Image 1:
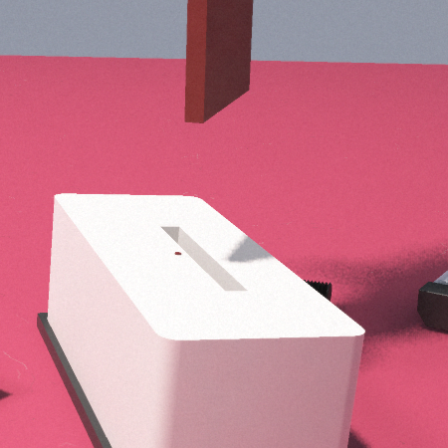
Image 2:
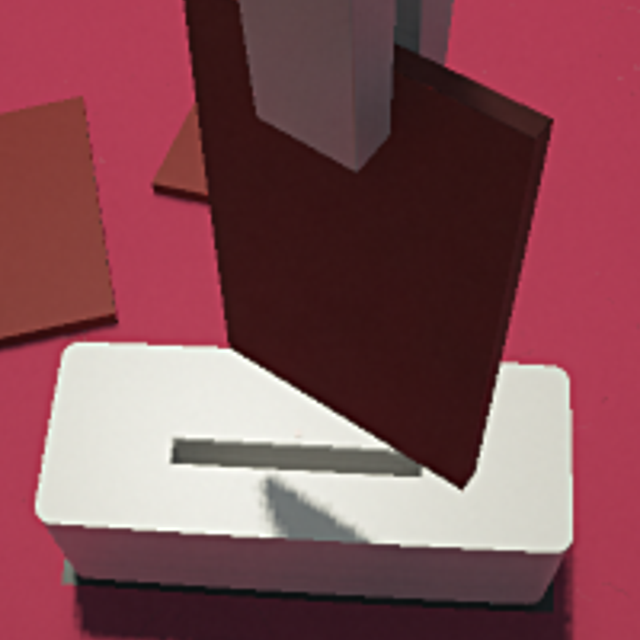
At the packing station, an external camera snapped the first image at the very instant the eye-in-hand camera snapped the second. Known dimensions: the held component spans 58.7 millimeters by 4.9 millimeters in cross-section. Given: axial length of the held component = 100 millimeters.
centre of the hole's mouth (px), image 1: [200, 254]
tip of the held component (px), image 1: [219, 104]
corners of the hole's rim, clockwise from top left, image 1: [159, 224], [179, 224], [250, 290], [226, 290]
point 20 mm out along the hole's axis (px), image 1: [208, 182]
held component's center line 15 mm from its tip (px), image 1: [221, 49]
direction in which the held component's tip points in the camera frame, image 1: [-0.02, 0.95, 0.31]
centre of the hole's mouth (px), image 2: [296, 457]
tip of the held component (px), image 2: [348, 409]
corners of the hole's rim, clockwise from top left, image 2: [174, 439], [422, 452], [421, 476], [170, 462]
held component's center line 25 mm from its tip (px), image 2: [349, 341]
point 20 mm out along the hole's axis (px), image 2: [292, 421]
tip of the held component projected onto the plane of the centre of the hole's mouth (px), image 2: [348, 482]
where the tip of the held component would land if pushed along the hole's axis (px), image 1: [206, 241]
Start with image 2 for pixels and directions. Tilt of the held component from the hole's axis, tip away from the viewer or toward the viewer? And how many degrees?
4° toward
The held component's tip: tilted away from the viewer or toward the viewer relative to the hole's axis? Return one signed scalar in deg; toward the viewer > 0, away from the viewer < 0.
4
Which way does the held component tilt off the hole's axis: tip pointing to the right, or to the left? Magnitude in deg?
1° left
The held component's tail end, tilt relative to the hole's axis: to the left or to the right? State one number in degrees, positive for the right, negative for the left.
1
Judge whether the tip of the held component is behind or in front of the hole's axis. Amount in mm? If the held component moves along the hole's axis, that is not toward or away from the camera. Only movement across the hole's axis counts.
7.1 mm in front
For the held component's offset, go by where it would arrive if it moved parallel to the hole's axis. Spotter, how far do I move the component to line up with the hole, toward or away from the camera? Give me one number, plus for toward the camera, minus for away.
-7.1 mm
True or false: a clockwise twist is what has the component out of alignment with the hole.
True
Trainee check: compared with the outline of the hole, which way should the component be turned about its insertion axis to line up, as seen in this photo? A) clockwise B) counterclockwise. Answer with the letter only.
B
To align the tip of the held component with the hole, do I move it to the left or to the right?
left
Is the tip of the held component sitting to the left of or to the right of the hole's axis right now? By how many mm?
12.0 mm right
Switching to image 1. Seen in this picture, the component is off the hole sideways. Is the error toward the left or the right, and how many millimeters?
Toward the right, 1.1 mm
